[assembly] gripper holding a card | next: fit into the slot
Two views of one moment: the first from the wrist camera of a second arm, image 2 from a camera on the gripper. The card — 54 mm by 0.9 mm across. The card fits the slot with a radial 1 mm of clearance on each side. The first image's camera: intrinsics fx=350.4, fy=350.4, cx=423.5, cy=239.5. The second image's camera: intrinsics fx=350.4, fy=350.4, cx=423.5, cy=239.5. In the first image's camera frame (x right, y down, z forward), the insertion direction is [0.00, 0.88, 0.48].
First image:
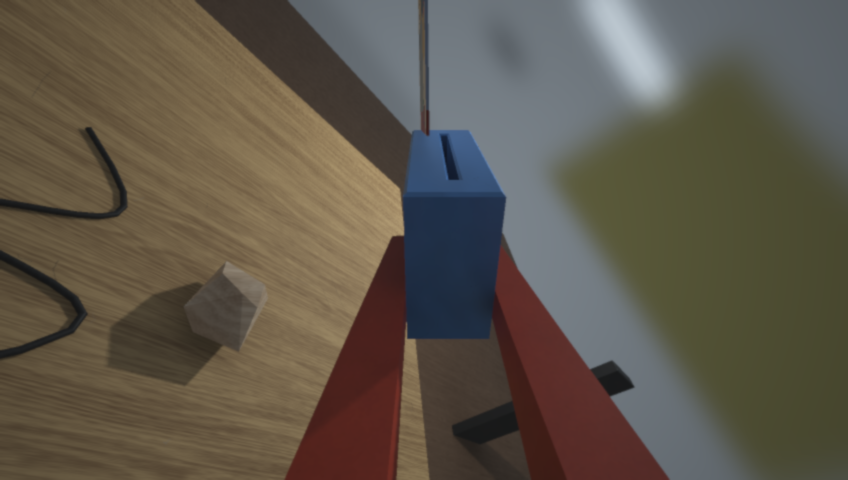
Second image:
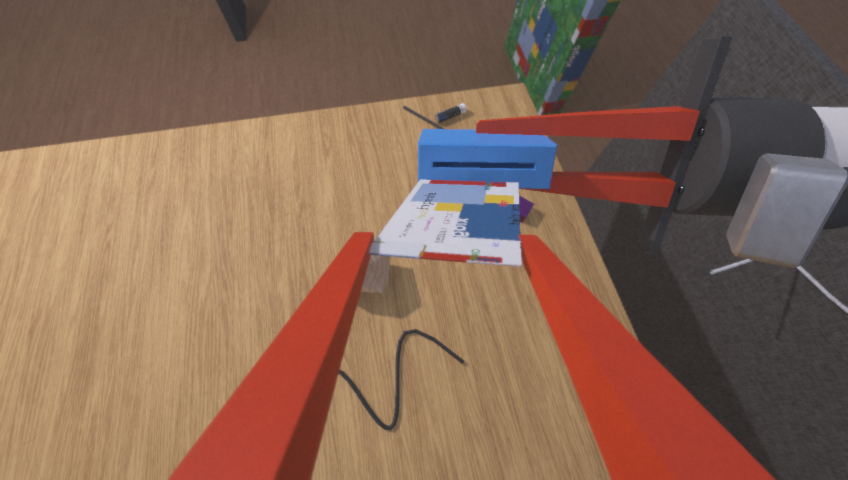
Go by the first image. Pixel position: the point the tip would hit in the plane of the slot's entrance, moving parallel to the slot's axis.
[424, 145]
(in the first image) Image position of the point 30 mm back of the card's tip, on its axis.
[422, 34]
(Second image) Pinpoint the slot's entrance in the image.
[483, 165]
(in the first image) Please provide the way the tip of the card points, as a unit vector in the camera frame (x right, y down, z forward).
[0.02, 0.94, 0.33]
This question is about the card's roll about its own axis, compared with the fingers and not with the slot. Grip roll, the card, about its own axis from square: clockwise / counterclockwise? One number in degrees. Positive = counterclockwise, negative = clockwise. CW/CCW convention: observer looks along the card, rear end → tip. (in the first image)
3.0
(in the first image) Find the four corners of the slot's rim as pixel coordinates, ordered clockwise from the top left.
[440, 133], [447, 133], [459, 179], [448, 179]
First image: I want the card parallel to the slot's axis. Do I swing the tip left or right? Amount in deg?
left, 1.3°
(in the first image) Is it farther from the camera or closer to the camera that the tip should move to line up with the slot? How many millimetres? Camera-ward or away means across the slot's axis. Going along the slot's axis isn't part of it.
closer, 8.1 mm
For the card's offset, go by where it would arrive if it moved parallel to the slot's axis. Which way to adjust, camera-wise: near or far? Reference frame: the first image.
Near.
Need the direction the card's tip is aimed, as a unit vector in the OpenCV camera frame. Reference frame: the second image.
[0.22, -0.45, 0.86]
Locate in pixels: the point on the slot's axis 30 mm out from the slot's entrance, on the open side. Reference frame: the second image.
[489, 181]
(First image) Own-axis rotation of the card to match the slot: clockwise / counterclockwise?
clockwise
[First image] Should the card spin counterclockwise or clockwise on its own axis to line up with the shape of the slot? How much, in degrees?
clockwise, 2.3°
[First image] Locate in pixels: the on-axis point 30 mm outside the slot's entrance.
[451, 49]
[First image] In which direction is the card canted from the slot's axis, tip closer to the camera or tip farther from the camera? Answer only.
closer
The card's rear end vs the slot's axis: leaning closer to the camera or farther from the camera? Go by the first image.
farther
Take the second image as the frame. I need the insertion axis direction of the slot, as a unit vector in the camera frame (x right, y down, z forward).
[0.06, -0.45, 0.89]
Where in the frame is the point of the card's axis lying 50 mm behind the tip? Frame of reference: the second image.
[454, 217]
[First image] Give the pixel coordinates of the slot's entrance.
[448, 151]
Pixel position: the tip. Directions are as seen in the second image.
[467, 181]
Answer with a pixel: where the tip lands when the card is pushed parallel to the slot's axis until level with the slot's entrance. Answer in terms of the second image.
[467, 179]
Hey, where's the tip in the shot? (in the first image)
[424, 132]
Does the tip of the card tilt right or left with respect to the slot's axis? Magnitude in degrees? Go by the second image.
right, 9.2°
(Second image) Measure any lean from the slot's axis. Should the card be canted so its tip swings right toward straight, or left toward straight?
Left
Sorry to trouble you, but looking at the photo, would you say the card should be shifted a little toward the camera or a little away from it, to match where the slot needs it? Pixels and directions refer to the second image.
toward
